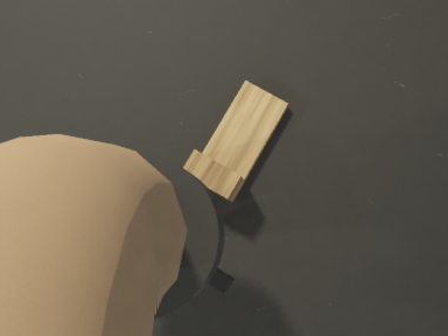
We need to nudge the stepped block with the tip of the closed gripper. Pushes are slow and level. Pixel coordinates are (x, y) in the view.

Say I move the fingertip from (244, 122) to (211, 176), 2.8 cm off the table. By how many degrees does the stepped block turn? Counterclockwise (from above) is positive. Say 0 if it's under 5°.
0
